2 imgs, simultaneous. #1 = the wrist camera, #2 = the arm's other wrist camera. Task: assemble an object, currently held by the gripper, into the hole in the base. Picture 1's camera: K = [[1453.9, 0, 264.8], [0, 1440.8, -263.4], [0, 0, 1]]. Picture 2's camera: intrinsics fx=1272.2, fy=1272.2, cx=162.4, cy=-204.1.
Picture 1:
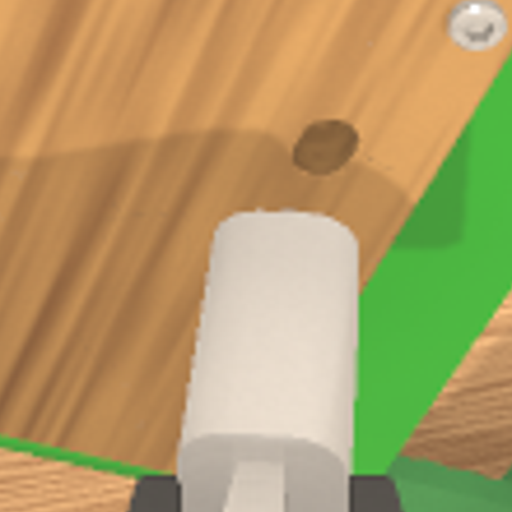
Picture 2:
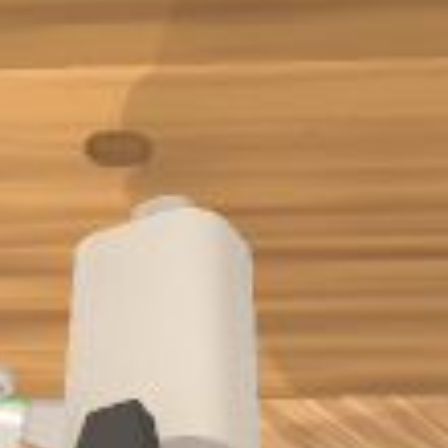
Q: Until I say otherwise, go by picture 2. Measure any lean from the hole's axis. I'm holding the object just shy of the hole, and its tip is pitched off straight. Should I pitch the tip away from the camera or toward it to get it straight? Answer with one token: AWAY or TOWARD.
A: AWAY
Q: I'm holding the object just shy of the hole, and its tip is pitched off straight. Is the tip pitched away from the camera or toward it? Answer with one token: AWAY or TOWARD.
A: TOWARD
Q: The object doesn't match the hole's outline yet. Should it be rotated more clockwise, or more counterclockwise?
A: It should be rotated more clockwise.
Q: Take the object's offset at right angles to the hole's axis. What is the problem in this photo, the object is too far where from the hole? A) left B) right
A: B
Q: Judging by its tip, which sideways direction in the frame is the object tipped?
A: Left
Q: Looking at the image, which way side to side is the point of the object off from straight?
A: Left
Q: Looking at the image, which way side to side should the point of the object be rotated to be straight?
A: Right
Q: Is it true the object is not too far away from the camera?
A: No
